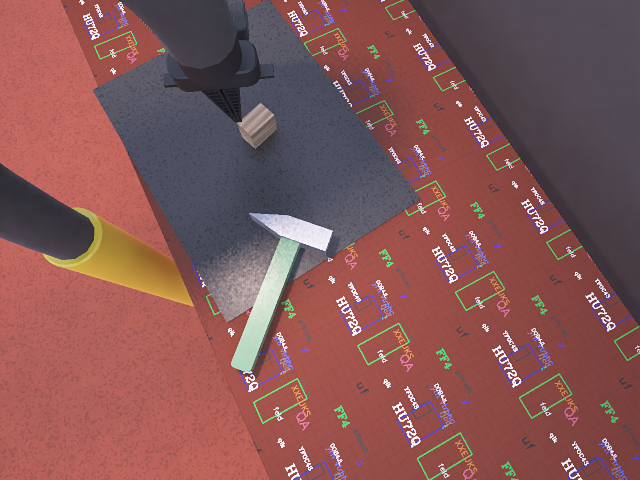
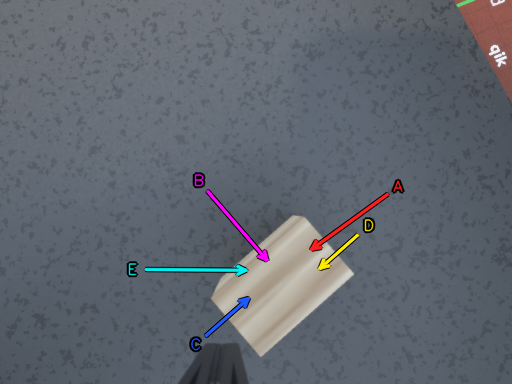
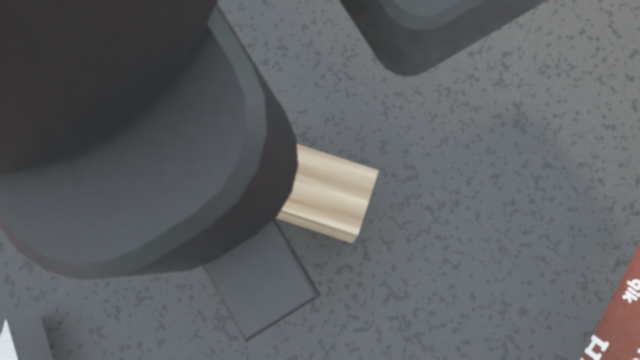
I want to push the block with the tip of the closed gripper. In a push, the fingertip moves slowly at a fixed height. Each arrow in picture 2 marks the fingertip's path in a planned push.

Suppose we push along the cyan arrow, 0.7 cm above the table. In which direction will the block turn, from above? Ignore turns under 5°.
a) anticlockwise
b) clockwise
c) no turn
a
